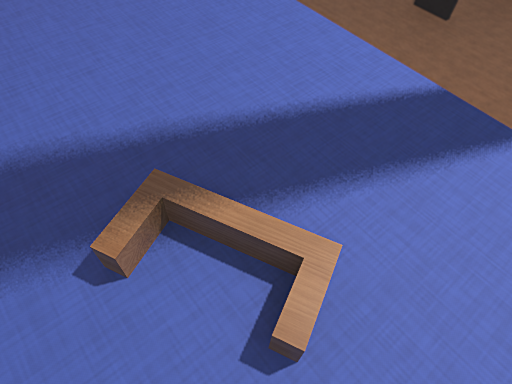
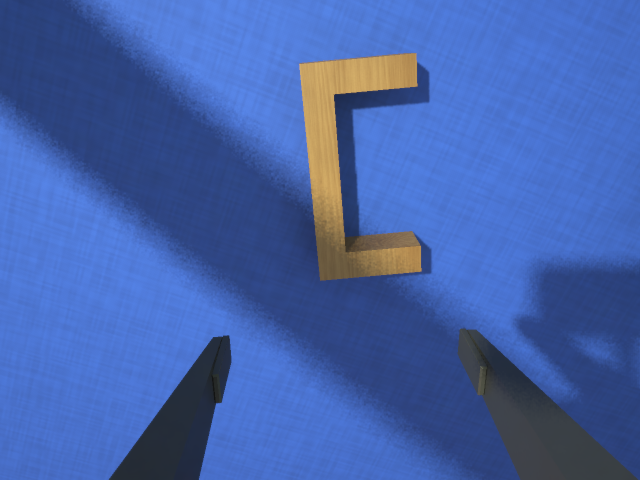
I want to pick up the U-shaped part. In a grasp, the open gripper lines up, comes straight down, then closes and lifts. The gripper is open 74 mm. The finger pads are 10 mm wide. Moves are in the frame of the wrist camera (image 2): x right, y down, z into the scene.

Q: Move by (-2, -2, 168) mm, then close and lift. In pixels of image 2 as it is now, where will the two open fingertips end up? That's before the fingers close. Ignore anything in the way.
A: (271, 289) and (385, 286)

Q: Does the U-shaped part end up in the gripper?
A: No.
